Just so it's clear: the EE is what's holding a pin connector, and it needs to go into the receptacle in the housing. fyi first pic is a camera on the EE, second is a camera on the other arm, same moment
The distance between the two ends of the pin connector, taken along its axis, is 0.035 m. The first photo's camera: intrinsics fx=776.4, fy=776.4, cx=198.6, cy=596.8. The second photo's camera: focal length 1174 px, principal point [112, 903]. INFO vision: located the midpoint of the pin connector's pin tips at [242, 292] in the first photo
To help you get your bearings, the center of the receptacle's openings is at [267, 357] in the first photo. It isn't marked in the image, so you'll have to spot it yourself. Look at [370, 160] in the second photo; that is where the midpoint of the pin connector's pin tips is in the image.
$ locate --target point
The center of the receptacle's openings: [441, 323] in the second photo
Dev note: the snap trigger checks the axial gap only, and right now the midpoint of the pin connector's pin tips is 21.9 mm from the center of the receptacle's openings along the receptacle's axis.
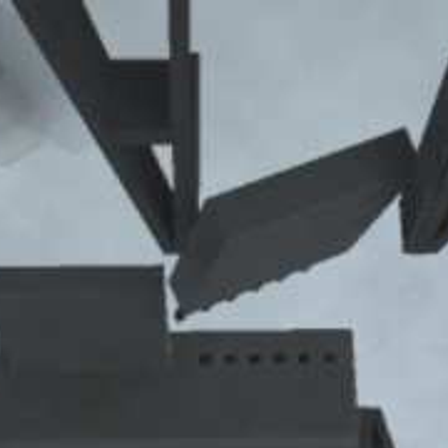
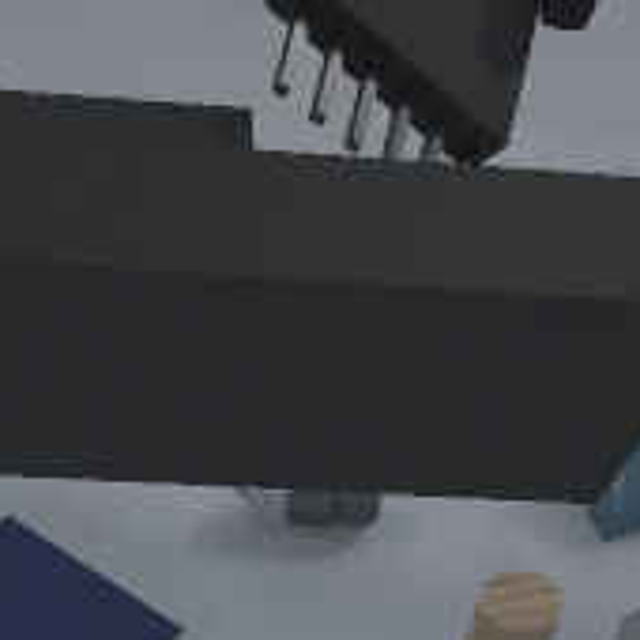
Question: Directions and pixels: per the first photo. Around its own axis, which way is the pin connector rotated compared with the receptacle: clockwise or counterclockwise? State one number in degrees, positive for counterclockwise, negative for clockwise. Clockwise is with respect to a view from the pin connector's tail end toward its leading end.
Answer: 27

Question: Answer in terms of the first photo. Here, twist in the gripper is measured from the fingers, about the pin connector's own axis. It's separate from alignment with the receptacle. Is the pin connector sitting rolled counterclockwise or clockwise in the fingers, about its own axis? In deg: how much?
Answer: Counterclockwise, 26°

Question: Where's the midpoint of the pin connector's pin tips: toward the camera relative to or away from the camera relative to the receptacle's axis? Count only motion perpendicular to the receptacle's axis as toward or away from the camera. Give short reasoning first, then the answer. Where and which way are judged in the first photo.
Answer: The first photo: leading end at [242, 292], receptacle at [267, 357]
The second photo: leading end at [370, 160], receptacle at [441, 323]
Let g be the gap along the axis, d the offset away from the first photo's camera, and s the offset to the right in the first photo
s ≈ -6.0 mm
In the first photo it looks 10.2 mm out along the axis: 0.52 g + 0.85 d + 0.03 s = 10.2
In the second photo it looks 18.0 mm out along the axis: 0.73 g - 0.65 d - 0.2 s = 18.0
Solving: g = 21.9 mm, d = -1.2 mm
Answer: Toward

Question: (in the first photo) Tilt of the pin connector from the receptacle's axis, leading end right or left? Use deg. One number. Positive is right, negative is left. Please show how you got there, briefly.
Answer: Leading end at [242, 292]
30 mm back along its center line: [304, 202]
If it were straight, that would be at [252, 157]
The difference has a component of 56.7 px right
At about 7.21 px/mm, that's 56.7 / 7.21 = 7.9 mm
Its tail end leans asin(7.9 / 30) = 15° that way, so its leading end points left
Answer: -15

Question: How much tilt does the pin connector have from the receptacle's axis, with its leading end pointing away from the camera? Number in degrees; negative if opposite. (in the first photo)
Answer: 10

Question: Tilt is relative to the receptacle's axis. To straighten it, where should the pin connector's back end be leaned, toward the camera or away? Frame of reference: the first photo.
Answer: It should be leaned away from the camera.
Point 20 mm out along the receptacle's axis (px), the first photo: [275, 296]
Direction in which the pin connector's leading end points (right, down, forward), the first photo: [-0.23, 0.03, 0.97]
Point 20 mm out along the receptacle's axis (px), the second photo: [424, 180]
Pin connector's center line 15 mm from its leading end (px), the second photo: [399, 41]
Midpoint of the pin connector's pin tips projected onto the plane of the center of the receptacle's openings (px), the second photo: [386, 316]
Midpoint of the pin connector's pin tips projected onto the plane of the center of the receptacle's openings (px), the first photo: [237, 359]

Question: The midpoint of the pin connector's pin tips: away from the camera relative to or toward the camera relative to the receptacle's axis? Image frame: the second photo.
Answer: Toward

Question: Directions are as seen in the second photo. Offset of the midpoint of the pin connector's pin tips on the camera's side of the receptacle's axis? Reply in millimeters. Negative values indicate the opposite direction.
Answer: 2.9

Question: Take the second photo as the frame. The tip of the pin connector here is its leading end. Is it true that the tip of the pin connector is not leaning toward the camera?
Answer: Yes
